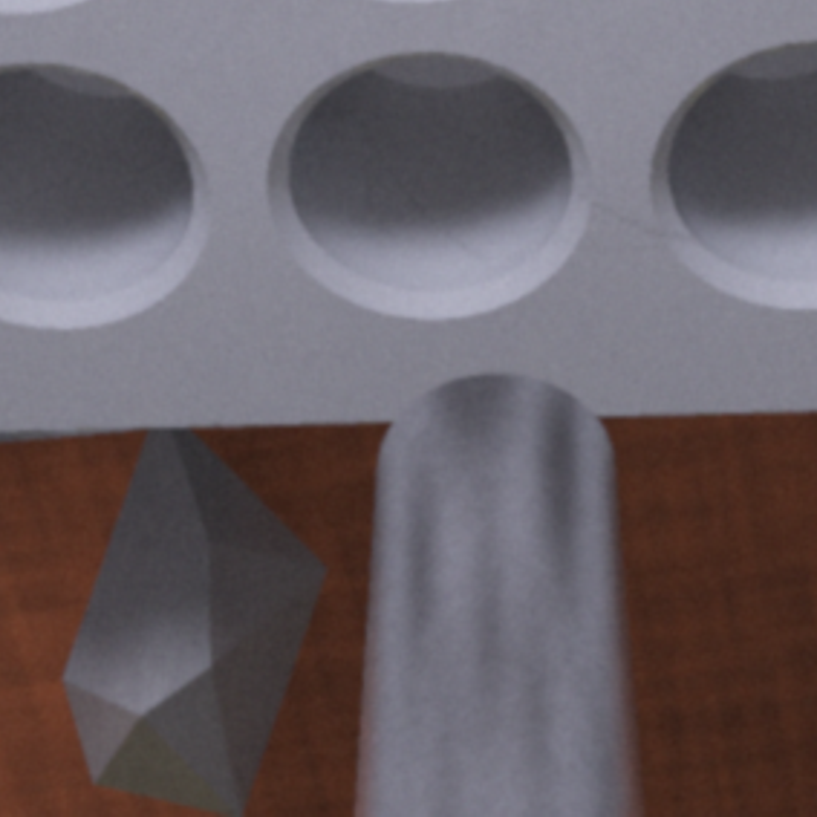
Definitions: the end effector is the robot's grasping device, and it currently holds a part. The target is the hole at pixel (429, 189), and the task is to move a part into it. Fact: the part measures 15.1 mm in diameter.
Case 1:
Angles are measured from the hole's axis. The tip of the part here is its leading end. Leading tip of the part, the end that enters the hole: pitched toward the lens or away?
Away

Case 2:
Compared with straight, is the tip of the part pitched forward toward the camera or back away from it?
The tip is pitched back away from the camera.

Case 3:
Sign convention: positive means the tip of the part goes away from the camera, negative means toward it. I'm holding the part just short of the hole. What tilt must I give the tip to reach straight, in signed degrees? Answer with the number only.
-5

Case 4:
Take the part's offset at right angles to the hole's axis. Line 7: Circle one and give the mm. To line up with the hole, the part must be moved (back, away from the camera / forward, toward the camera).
Forward, toward the camera, 11.6 mm

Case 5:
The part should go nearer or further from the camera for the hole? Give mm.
Nearer, 11.6 mm.

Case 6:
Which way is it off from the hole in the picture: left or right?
Right

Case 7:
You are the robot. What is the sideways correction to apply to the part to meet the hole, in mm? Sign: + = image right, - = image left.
-4.8 mm

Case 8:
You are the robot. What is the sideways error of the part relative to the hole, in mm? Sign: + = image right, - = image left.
+4.8 mm
